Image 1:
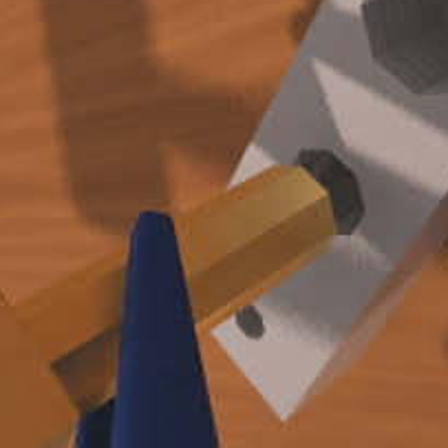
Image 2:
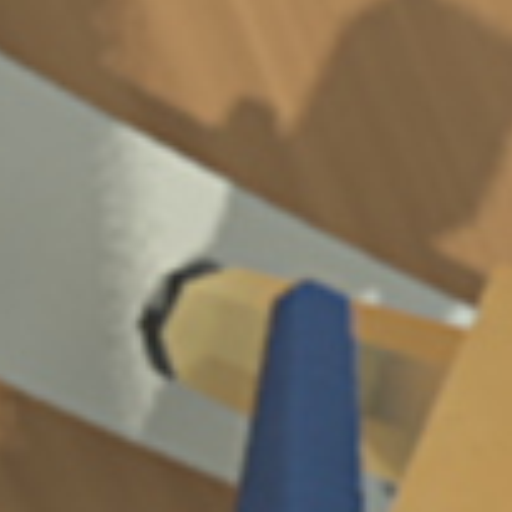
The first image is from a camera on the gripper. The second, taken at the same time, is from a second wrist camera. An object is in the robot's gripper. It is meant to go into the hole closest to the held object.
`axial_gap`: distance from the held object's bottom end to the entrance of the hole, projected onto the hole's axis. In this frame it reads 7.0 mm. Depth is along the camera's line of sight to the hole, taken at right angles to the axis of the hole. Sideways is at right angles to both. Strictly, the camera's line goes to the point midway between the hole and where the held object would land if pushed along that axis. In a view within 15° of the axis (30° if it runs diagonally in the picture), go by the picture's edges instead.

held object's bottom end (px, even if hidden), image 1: (300, 207)
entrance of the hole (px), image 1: (325, 192)
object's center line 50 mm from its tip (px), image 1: (59, 353)
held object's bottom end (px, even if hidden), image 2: (225, 334)
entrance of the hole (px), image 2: (200, 325)
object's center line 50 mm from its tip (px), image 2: (483, 426)
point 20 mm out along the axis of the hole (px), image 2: (278, 355)
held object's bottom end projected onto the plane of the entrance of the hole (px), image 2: (200, 324)
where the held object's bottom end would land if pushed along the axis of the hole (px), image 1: (325, 192)

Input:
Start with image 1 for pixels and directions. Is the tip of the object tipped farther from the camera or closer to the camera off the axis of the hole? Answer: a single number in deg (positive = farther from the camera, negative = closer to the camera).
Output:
0
